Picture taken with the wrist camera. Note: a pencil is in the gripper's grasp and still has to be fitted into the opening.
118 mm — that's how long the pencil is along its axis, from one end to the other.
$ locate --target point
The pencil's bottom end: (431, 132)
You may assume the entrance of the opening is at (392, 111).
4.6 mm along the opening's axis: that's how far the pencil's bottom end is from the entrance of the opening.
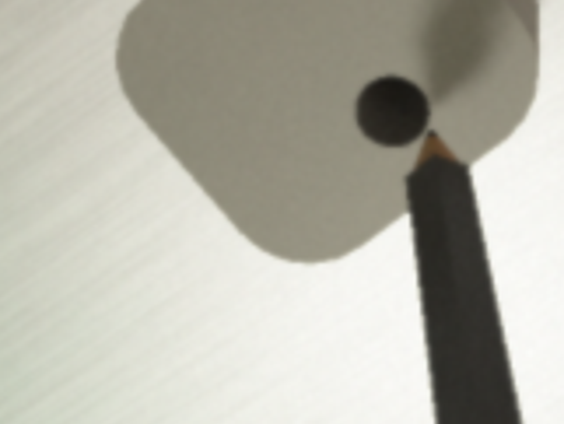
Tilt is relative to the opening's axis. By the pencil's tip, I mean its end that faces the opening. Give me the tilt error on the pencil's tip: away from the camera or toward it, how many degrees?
Toward the camera, 4°
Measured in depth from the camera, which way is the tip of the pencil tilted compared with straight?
Toward the camera
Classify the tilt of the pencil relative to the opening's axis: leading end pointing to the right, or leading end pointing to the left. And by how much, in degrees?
left, 8 degrees
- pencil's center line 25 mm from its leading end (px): (446, 226)
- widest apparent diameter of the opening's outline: 76 px
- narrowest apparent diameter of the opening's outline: 71 px
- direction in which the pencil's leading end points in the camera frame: [-0.05, -0.33, 0.94]
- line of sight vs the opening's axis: 19 degrees
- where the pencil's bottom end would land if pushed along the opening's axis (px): (433, 120)
